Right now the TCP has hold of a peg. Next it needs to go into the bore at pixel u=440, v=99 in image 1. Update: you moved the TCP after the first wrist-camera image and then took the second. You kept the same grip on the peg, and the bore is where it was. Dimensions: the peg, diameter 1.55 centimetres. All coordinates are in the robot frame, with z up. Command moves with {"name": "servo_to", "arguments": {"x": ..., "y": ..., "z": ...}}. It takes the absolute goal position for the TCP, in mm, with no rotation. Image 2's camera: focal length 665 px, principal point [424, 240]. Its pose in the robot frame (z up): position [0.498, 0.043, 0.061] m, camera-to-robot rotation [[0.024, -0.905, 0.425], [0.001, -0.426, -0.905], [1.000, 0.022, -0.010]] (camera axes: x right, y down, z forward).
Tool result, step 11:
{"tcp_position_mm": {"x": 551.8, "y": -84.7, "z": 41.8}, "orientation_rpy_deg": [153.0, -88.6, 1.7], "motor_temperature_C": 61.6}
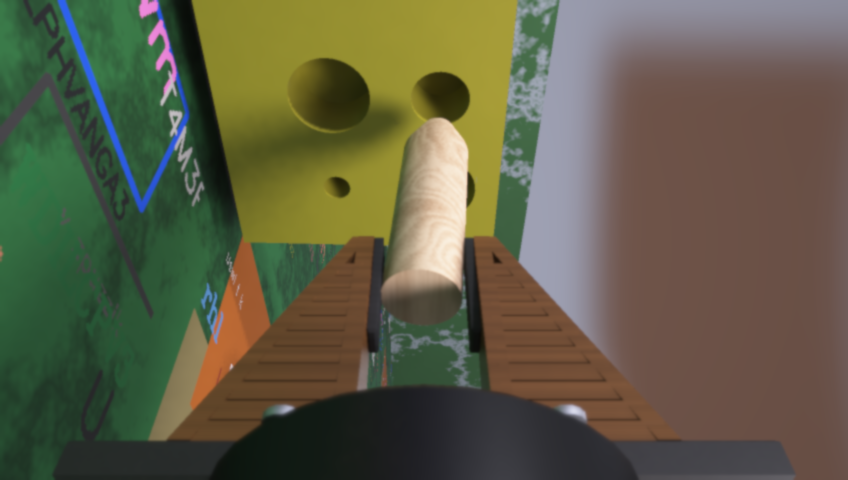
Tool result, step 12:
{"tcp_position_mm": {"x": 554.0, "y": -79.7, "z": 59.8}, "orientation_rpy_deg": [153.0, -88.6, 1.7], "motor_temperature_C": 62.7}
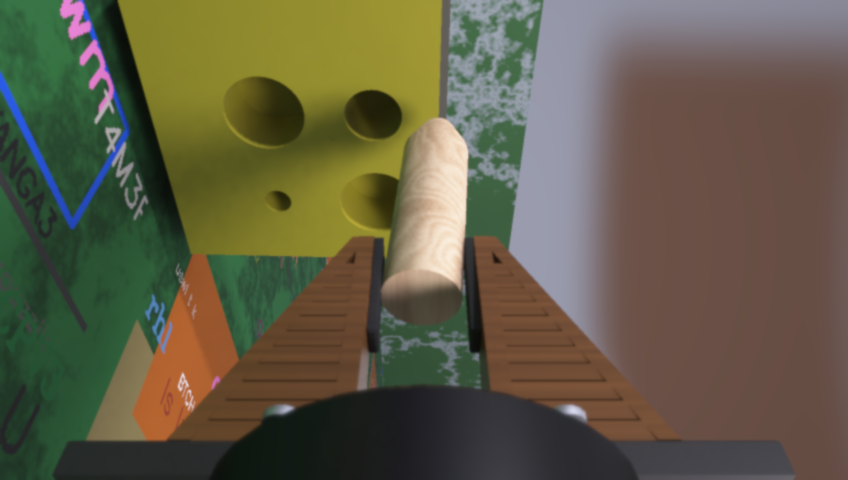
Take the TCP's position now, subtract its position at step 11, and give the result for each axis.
{"x": 2.2, "y": 5.0, "z": 18.0}
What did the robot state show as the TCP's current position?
{"x": 554.0, "y": -79.7, "z": 59.8}
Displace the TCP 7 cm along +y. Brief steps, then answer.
Now at {"x": 554.0, "y": -79.7, "z": 59.8}
Move by {"x": 0.0, "y": 70.0, "z": 0.0}
x: 554.0 + 0.0 = 554.0
y: -79.7 + 70.0 = -9.7
z: 59.8 + 0.0 = 59.8
Answer: {"name": "servo_to", "arguments": {"x": 554.0, "y": -9.7, "z": 59.8}}
